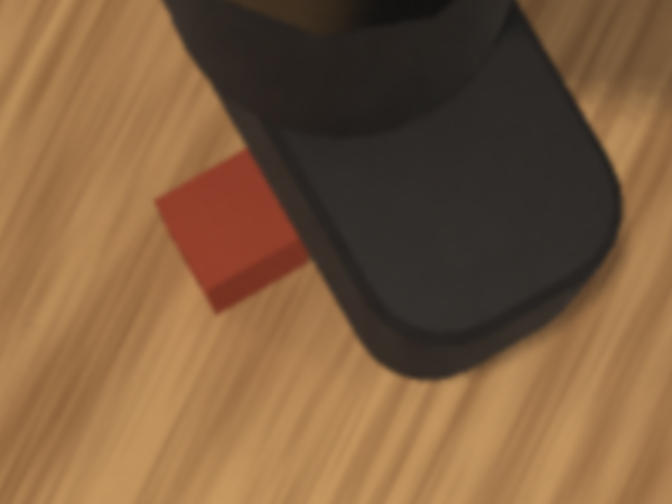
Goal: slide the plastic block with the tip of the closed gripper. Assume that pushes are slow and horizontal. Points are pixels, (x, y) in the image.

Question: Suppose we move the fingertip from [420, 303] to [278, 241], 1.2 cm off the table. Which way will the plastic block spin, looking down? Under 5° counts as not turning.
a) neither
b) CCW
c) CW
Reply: b
